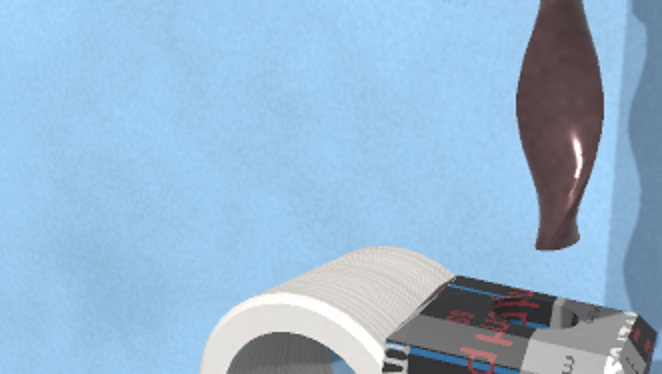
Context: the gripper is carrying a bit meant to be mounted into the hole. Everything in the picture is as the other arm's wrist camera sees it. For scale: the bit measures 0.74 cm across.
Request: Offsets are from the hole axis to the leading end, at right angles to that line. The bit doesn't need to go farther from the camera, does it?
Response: Yes, it does.
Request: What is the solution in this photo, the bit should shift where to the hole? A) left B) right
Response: A
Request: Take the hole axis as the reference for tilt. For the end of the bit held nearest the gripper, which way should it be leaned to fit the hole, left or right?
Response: right
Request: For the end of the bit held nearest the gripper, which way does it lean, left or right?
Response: left
